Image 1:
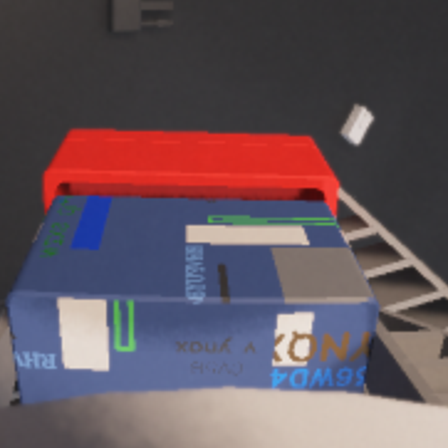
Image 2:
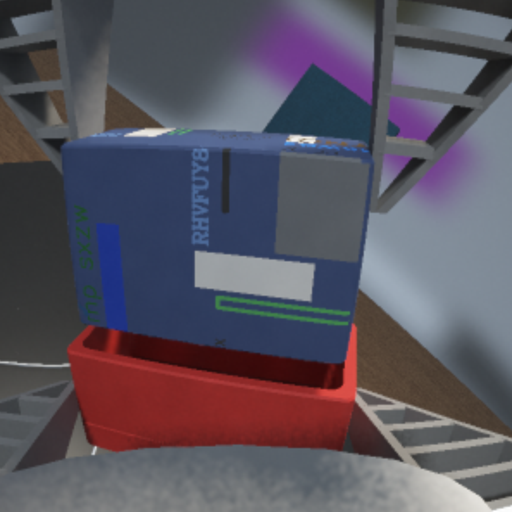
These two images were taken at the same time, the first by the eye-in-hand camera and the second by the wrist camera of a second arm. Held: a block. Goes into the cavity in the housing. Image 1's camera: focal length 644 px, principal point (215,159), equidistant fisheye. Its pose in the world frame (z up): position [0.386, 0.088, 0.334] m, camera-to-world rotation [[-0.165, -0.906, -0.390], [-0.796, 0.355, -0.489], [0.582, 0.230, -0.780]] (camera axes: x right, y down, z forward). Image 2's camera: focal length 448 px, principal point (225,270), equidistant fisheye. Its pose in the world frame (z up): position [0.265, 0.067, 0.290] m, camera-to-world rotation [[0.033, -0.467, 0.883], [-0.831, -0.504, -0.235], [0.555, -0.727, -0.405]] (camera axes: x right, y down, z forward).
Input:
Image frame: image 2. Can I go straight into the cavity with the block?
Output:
Yes. It's lined up and straight, so guide it straight in.
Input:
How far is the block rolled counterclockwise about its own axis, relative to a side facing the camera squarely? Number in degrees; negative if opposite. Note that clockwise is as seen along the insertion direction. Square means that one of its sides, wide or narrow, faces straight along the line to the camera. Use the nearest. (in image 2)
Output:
-15
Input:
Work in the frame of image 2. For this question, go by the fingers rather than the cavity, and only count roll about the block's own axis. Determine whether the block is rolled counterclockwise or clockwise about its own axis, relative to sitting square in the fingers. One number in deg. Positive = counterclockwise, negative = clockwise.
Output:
0
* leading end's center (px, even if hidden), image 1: (189,253)
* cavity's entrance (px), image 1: (189,241)
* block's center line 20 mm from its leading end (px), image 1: (191,319)
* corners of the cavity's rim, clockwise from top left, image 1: (54,181), (327,188), (314,293), (60,288)
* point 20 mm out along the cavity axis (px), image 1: (190,302)
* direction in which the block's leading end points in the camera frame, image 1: [-0.05, -0.33, 0.94]
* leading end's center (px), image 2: (217,315)
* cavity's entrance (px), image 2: (217,337)
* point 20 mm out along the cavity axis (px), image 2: (218,232)
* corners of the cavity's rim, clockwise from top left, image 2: (126,294), (345,324), (343,391), (77,346)
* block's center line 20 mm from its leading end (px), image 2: (218,206)
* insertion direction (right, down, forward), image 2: [-0.02, 0.91, 0.41]
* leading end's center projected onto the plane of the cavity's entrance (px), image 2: (217,337)
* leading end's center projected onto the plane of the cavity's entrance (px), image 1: (189,241)
